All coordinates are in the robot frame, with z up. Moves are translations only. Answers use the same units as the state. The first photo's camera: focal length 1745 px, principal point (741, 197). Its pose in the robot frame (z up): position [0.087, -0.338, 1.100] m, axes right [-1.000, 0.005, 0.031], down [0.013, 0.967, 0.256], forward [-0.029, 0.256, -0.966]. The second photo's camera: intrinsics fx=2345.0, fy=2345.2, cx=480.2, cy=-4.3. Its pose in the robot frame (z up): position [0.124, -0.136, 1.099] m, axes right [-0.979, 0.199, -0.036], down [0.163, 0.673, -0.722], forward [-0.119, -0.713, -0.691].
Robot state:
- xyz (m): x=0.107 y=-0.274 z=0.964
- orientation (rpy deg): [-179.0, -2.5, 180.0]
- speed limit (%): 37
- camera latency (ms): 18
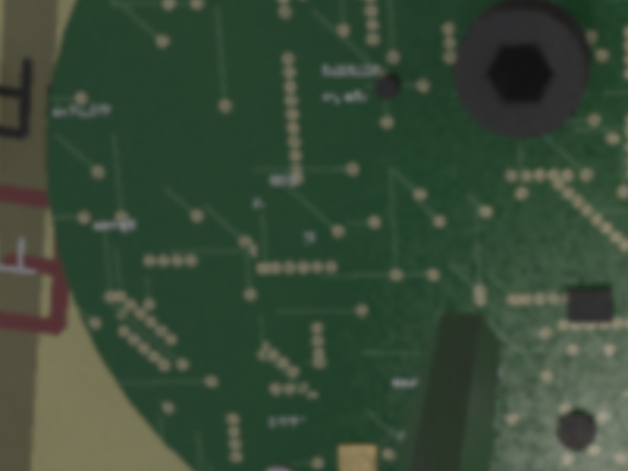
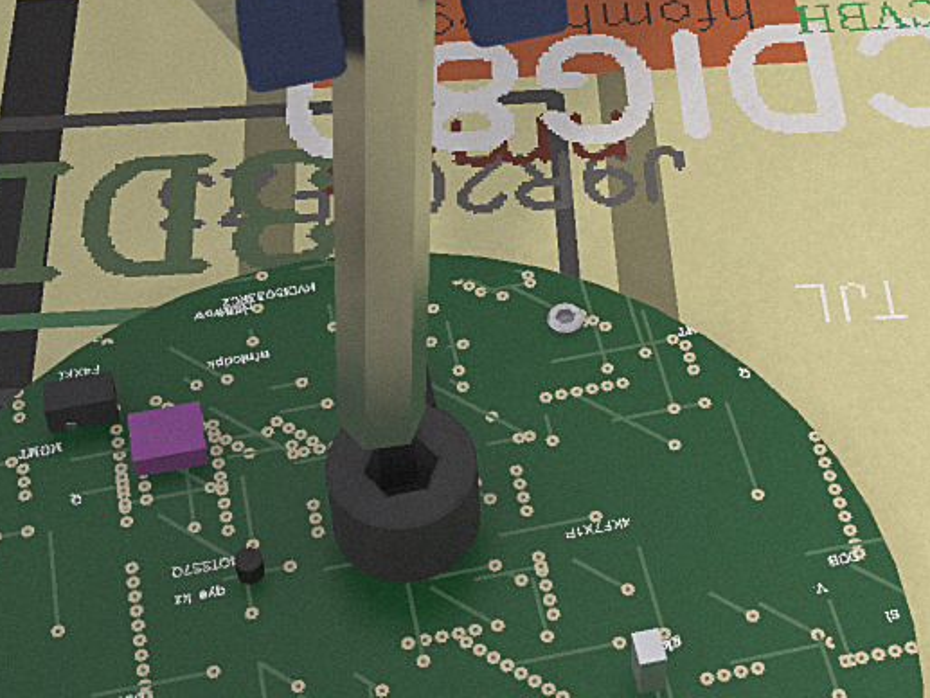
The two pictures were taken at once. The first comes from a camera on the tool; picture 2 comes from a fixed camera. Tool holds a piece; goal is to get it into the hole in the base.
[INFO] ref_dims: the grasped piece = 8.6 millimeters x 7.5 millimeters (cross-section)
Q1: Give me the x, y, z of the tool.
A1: x=0.107 y=-0.274 z=0.964
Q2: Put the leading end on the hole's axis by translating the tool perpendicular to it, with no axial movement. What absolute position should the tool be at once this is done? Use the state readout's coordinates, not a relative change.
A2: x=0.103 y=-0.297 z=0.964
